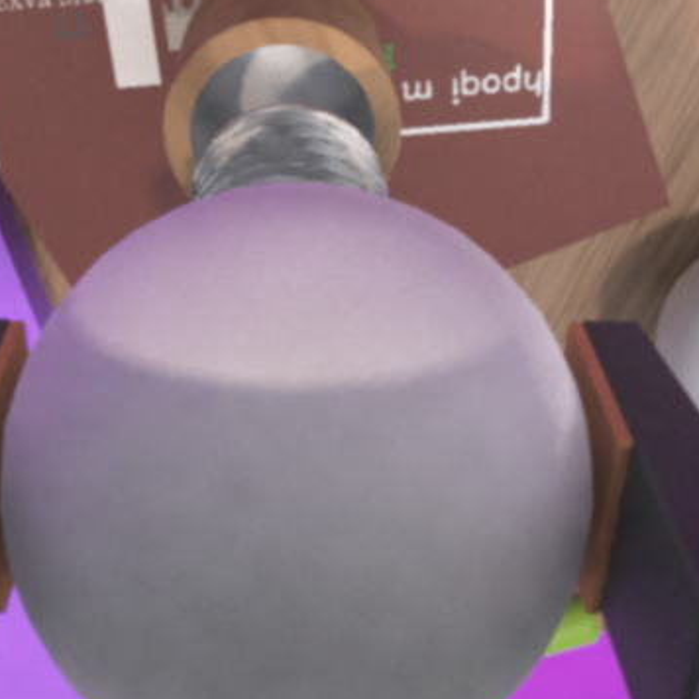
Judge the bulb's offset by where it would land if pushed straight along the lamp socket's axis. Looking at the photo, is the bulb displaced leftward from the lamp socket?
No

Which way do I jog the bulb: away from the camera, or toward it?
toward

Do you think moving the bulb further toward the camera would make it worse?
No
